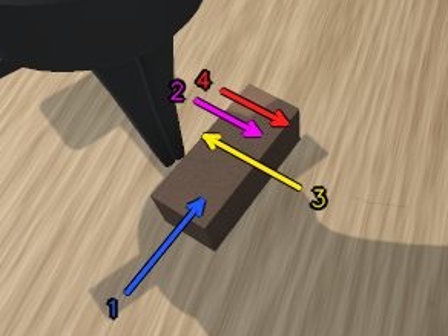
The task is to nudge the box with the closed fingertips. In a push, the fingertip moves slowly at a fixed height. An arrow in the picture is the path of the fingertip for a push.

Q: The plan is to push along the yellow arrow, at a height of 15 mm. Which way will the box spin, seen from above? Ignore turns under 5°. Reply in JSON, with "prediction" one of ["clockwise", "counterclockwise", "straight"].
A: {"prediction": "counterclockwise"}
